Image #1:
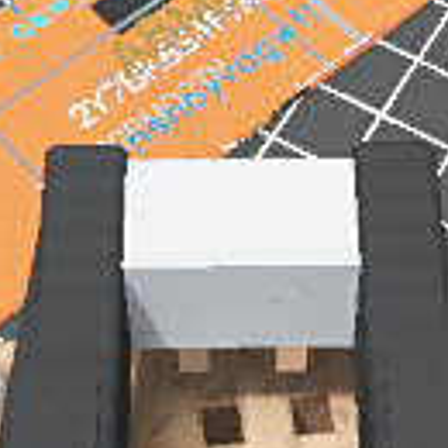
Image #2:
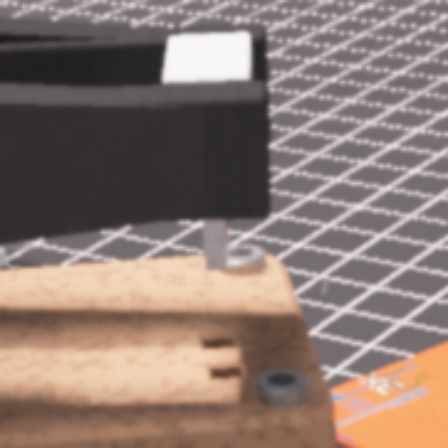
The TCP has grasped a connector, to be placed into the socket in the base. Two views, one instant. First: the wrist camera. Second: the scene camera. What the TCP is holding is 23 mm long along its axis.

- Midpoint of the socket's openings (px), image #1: [267, 417]
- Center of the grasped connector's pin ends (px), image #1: [242, 357]
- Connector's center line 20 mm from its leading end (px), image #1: [240, 232]
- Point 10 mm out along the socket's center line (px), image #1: [270, 364]
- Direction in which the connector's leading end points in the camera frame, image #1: [0.02, 0.68, 0.74]
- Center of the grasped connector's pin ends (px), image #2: [217, 254]
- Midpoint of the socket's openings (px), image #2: [222, 355]
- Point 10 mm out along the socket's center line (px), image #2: [218, 274]
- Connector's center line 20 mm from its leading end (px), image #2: [209, 84]
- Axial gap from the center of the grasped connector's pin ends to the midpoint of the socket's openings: 11.5 mm
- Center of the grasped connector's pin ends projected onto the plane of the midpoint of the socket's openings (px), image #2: [221, 346]
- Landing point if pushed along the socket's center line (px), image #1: [240, 419]

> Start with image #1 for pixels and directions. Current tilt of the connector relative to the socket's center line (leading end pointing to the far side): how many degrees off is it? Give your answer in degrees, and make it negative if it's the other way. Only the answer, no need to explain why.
0

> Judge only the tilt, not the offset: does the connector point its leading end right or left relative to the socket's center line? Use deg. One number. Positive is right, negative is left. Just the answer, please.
1

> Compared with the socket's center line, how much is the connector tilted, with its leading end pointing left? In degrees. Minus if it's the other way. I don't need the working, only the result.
-1

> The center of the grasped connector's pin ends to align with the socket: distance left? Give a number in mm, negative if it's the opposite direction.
-2.3

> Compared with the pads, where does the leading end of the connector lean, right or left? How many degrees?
0°

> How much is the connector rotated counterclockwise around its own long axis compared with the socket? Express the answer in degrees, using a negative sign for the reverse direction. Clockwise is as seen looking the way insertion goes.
-7
